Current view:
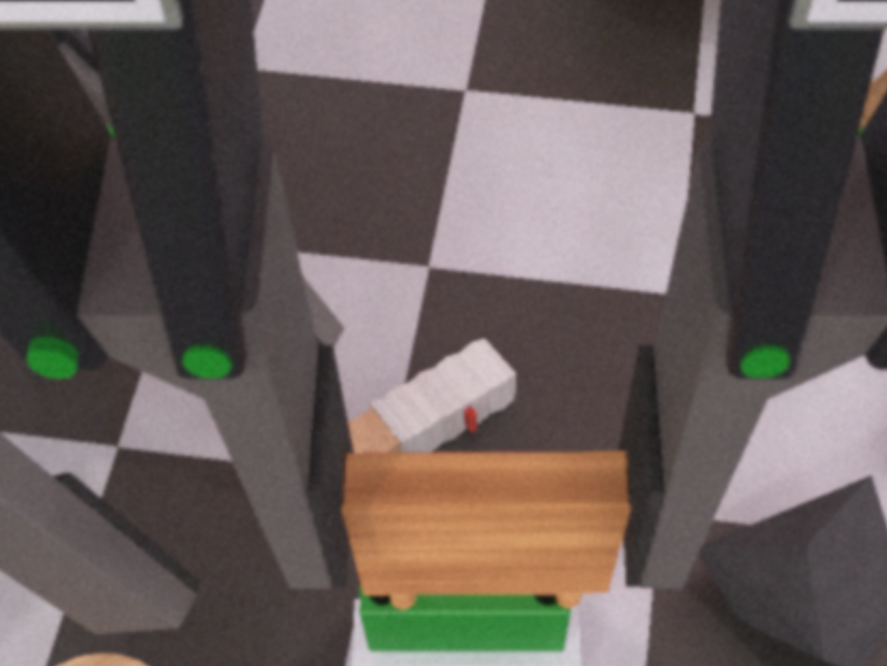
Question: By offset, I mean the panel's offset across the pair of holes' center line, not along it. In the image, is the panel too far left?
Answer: No
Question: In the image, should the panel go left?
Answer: Yes
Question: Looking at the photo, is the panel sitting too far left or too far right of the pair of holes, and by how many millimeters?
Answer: Too far right, 3.6 mm
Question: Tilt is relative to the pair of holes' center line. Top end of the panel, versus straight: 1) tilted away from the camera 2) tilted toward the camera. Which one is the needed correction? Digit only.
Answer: 1
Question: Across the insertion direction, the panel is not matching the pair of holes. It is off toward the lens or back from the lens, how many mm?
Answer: Toward the lens, 1.3 mm.
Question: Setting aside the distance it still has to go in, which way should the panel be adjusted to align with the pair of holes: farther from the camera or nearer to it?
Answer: Farther
